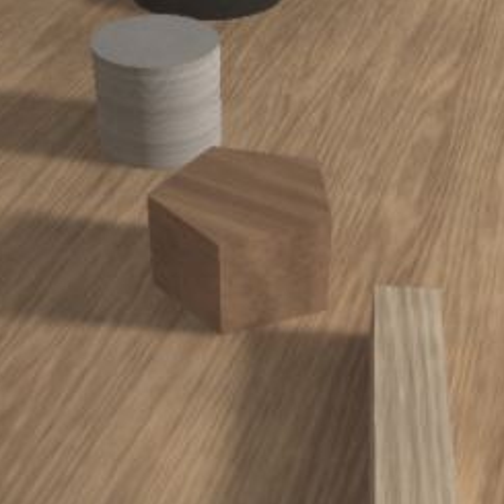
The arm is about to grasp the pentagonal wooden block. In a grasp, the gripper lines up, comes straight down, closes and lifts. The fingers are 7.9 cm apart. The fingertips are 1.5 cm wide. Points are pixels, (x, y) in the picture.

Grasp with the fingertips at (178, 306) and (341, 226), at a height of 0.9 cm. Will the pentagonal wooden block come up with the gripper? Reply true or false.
true
